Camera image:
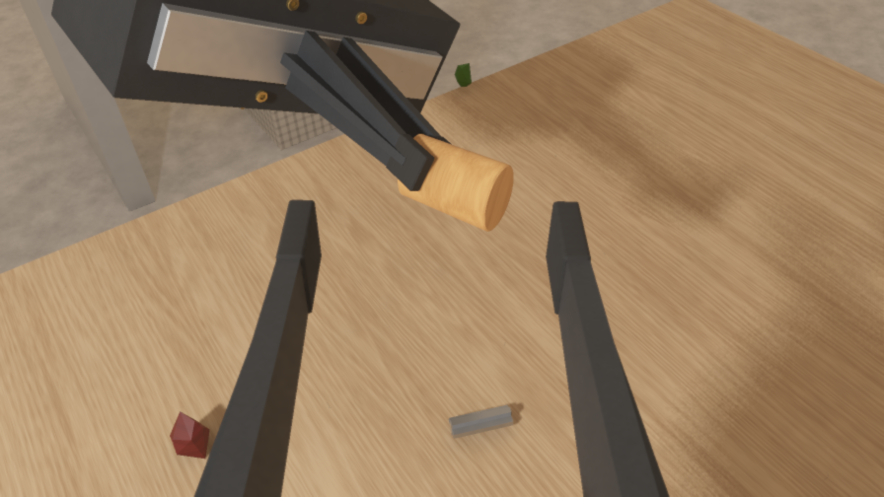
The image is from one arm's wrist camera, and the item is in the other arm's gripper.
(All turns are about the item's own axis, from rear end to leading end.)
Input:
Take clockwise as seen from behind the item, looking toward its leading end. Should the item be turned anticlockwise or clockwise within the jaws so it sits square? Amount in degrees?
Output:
Clockwise, 8 degrees
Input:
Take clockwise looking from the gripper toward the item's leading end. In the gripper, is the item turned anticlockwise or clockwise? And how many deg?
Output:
Anticlockwise, 8 degrees
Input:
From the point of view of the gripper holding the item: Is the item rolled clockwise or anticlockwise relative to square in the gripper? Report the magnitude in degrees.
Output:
Anticlockwise, 8 degrees
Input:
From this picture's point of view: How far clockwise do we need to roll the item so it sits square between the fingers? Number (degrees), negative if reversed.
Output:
-8
